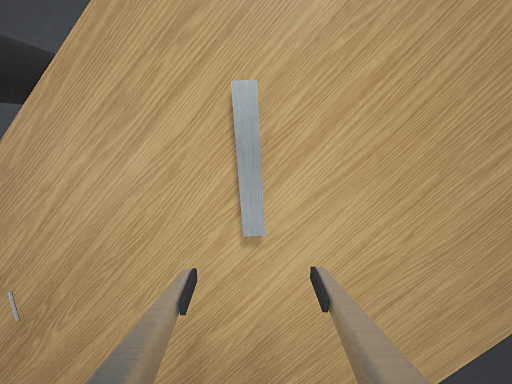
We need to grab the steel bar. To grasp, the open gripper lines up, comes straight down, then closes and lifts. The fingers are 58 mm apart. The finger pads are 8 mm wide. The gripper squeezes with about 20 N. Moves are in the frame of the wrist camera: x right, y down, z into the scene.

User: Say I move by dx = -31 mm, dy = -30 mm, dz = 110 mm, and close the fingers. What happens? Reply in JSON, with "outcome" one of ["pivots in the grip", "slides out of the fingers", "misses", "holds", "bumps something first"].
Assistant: {"outcome": "bumps something first"}

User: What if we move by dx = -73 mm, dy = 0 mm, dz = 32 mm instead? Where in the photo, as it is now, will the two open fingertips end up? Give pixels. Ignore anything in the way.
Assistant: [96, 257] and [186, 255]

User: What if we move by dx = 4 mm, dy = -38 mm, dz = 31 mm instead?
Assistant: [215, 198] and [306, 197]
